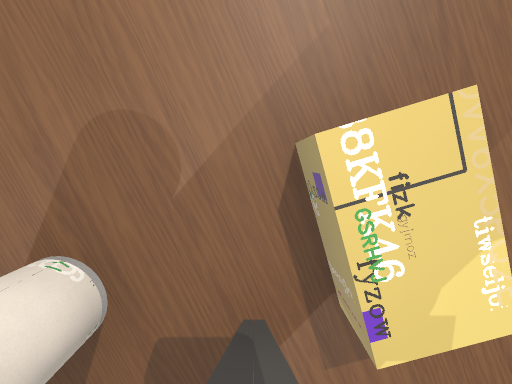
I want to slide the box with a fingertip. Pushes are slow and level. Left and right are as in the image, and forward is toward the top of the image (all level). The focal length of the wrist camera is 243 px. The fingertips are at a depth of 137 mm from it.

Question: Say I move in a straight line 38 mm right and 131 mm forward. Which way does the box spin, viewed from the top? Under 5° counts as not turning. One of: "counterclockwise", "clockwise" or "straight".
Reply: clockwise

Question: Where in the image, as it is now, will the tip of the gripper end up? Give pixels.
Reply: [330, 80]

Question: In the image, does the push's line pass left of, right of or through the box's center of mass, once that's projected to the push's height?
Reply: Left of it
